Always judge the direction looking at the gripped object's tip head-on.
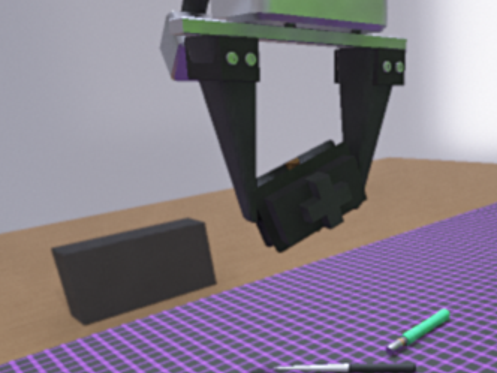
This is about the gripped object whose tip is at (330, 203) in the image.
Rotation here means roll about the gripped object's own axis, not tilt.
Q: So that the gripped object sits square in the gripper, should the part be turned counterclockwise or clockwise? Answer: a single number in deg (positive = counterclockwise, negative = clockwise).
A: -21
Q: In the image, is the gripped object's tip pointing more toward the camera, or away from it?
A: toward
